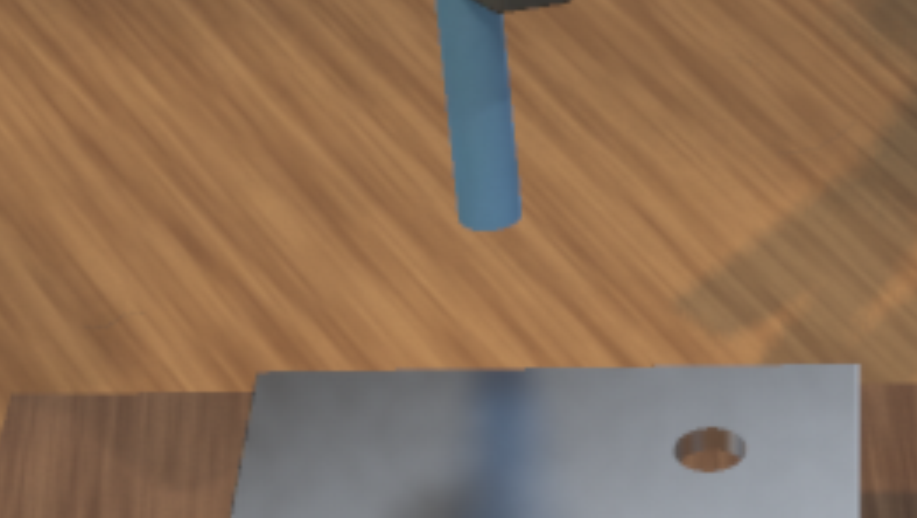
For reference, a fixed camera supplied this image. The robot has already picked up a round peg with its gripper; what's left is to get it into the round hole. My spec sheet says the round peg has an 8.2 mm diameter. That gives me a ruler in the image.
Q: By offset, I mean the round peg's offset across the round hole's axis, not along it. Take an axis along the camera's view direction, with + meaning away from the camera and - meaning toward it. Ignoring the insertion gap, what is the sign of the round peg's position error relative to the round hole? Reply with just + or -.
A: +

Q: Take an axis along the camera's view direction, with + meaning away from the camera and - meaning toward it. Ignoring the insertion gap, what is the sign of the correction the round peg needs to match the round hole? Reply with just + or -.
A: -

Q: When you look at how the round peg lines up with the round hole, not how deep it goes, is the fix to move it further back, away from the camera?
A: No

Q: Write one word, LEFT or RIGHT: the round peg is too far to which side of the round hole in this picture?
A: LEFT

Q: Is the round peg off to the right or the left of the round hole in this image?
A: The left

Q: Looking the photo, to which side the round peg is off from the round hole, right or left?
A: Left

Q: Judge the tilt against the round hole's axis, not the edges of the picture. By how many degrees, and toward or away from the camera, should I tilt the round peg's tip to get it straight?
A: 5 degrees, away from the camera.
